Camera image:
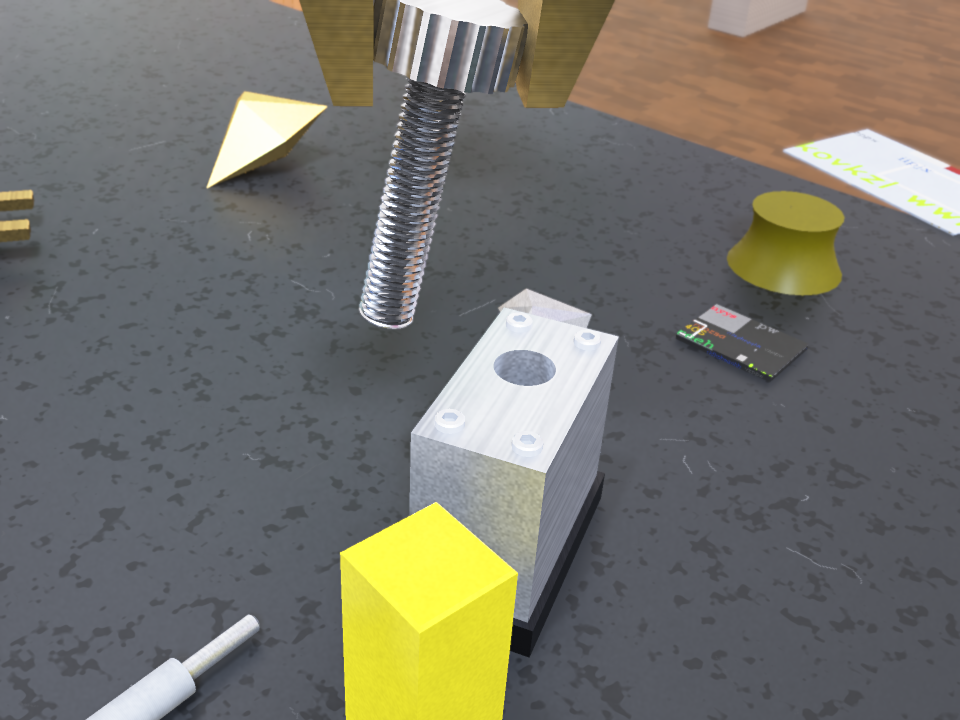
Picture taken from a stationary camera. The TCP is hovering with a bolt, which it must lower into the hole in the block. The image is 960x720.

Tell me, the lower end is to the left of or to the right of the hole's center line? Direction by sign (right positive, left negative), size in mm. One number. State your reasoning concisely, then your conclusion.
Lower end at [385, 316], hole at [524, 367]
Gap along the axis ≈ 1.2 mm
Pushed straight in, it lands at [385, 320]
Its miss has a component of 141.3 px left
Scale that way ≈ 4.74 px/mm
Offset = 141.3 / 4.74 = 29.8 mm
So: -29.8
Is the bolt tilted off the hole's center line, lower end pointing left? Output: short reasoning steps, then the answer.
Lower end at [385, 316]
50 mm back along its center line: [435, 92]
If it were straight, that would be at [385, 90]
The difference has a component of 48.4 px right
At about 5.28 px/mm, that's 48.4 / 5.28 = 9.2 mm
Its tail end leans asin(9.2 / 50) = 11° that way, so its lower end points left
So: yes
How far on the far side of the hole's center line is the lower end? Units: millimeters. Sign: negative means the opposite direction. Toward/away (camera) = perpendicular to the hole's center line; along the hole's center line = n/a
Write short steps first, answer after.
Lower end at [385, 316], hole at [524, 367]
Gap along the axis ≈ 1.2 mm
Pushed straight in, it lands at [385, 320]
Its miss has a component of 40.0 px to the far side
Scale that way ≈ 2.63 px/mm
Offset = 40.0 / 2.63 = 15.2 mm
So: 15.2
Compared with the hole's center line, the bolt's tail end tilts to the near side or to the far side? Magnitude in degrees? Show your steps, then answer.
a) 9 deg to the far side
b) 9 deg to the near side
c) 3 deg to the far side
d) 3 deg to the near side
If it were straight, the bolt would be seen about 58° from end-on
It's seen about 61° from end-on
Its tail end leans 61 - 58 = 3° to the far side, so its lower end points to the near side
So: c
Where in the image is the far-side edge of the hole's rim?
[523, 349]
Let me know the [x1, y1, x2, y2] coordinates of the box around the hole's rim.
[493, 349, 555, 385]
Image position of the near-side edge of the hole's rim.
[525, 385]
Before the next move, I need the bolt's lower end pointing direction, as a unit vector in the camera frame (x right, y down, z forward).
[-0.23, 0.83, 0.50]
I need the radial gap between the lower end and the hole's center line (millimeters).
33.4 mm
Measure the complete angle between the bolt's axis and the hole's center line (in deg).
11 deg
